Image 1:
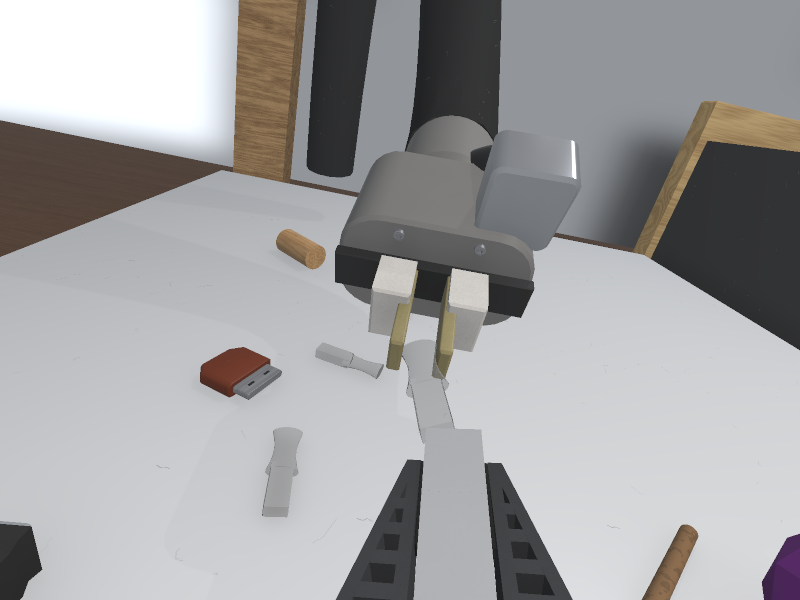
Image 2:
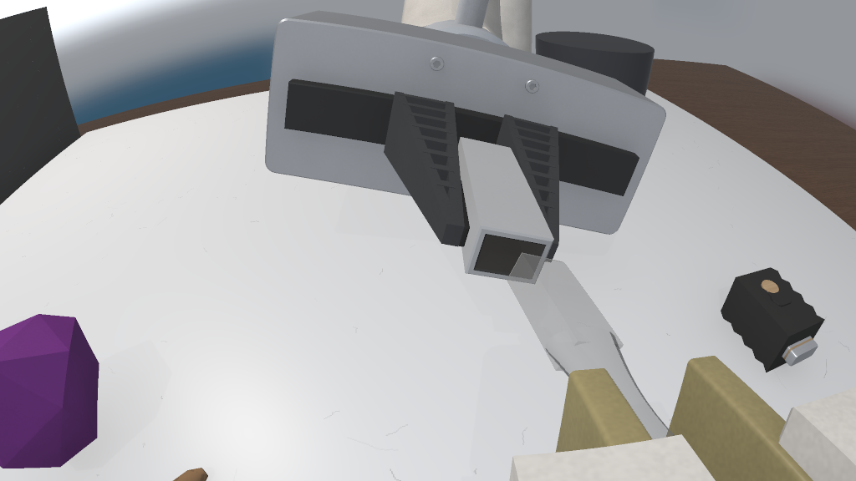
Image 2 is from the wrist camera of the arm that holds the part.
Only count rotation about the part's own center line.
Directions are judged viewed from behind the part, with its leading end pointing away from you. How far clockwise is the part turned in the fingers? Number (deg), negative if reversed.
22
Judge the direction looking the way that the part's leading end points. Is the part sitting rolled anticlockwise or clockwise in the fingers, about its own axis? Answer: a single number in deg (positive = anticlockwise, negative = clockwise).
-22
